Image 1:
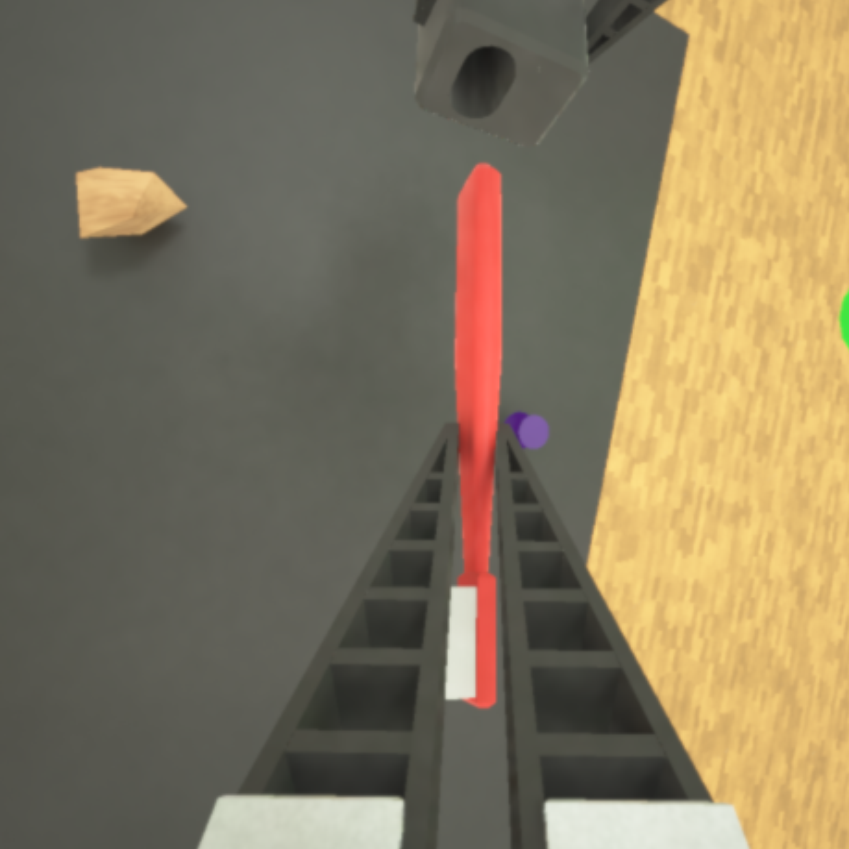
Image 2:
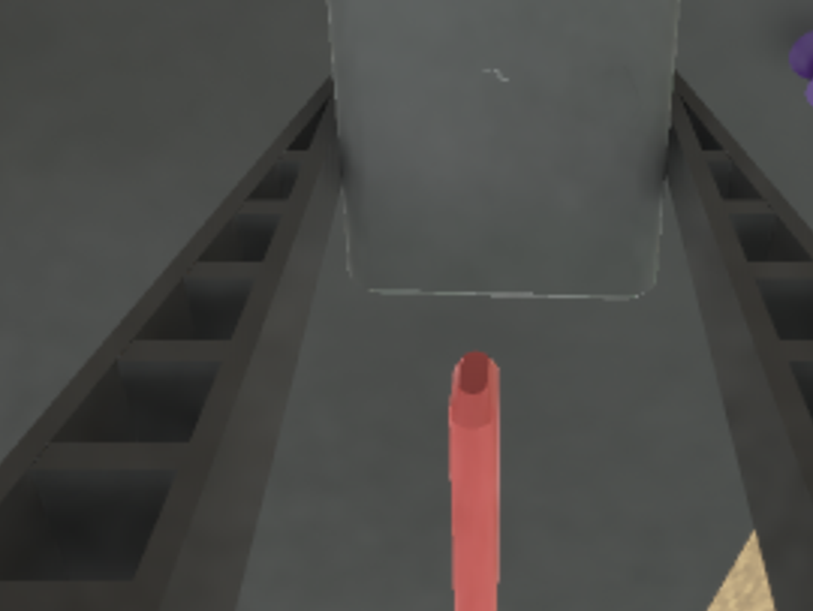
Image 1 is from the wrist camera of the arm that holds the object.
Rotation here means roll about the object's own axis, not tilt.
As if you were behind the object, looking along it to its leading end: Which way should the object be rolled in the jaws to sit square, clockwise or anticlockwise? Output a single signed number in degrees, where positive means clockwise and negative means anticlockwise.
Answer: -25
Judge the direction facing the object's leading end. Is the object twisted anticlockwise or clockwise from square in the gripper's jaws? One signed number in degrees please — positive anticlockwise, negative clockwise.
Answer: 25
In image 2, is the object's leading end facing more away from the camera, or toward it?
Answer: Toward
